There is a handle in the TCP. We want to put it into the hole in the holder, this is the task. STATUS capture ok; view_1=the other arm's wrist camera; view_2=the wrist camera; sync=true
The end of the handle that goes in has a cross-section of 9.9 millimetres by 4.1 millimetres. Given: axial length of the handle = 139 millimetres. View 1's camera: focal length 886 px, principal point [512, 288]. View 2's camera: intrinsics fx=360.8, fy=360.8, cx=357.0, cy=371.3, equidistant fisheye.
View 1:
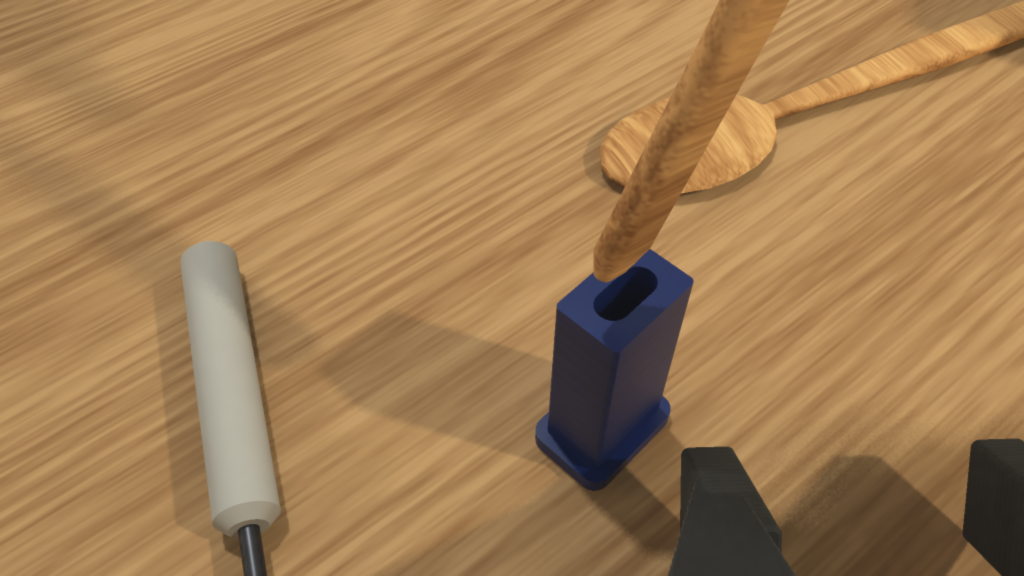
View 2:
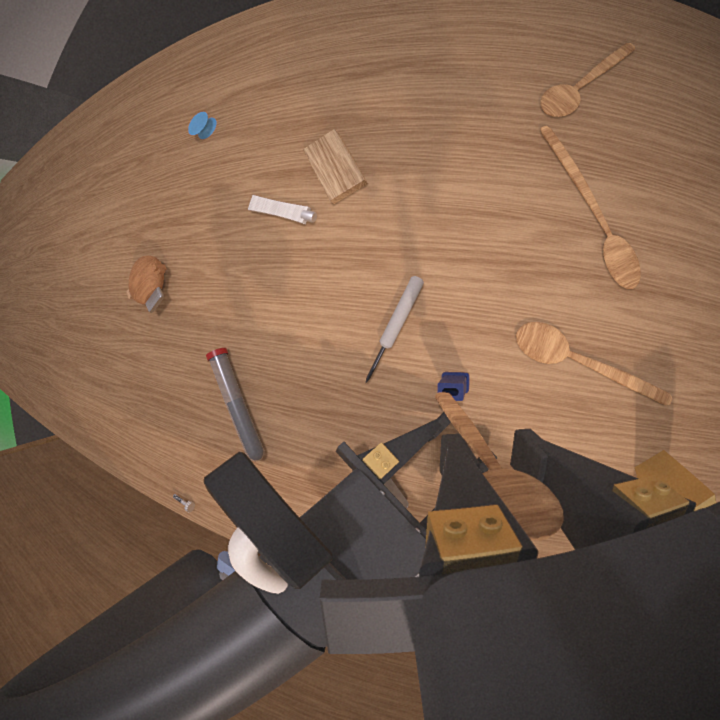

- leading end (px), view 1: [610, 270]
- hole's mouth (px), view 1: [625, 293]
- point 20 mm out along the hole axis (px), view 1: [643, 194]
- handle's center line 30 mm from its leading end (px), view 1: [719, 67]
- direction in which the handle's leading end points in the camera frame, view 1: [-0.31, 0.70, 0.64]
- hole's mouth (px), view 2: [450, 391]
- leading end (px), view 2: [441, 394]
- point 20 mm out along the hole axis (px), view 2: [446, 398]
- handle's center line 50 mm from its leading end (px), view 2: [463, 424]
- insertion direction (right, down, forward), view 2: [0.35, -0.13, 0.93]
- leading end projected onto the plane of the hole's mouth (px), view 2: [443, 391]
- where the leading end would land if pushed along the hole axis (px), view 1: [604, 313]
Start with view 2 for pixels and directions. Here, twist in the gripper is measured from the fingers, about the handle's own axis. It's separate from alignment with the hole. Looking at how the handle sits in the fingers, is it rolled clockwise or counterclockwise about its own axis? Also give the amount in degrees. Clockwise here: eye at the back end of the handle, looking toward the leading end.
0°
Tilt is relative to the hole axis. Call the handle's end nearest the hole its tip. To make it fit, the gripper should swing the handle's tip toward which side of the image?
Right
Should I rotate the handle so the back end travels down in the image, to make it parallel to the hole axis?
no
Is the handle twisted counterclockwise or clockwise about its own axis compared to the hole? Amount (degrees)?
0°
